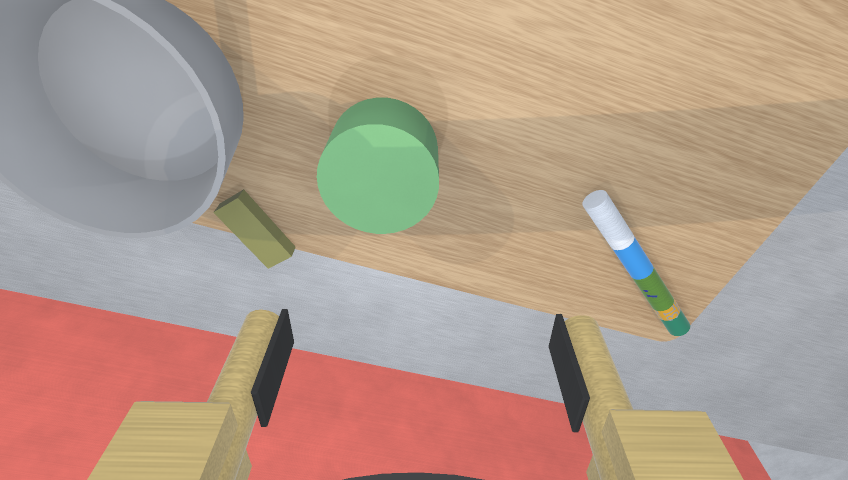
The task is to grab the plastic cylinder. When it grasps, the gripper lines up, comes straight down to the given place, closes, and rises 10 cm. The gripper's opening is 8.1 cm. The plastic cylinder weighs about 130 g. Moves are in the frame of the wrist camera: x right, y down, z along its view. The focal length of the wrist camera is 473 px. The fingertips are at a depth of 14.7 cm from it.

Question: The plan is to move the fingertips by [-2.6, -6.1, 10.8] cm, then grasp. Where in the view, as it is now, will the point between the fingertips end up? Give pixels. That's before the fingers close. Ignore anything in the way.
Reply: [375, 177]

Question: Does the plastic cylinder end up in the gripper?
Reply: Yes.
